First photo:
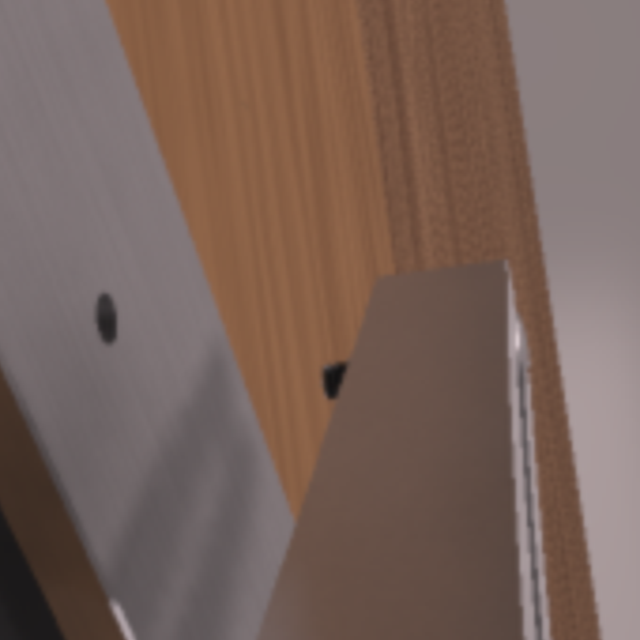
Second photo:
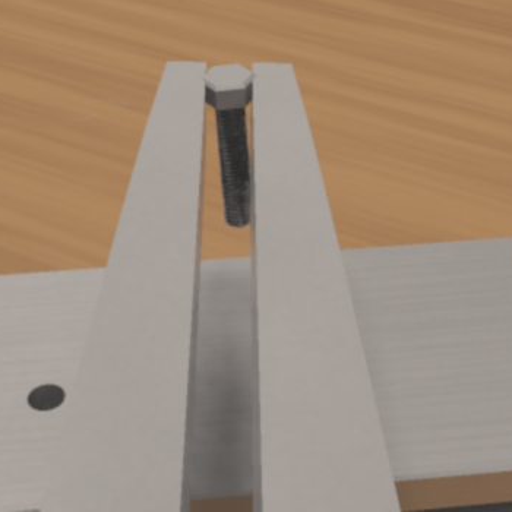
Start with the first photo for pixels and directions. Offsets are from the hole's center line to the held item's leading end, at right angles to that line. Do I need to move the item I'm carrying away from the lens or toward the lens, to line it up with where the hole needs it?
I need to move it toward the lens.

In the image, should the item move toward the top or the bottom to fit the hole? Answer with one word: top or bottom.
top

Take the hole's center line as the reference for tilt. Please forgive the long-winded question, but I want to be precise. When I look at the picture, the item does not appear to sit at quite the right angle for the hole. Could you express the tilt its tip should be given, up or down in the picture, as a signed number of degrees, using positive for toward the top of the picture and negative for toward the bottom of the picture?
+2°

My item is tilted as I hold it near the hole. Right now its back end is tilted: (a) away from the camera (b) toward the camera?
b
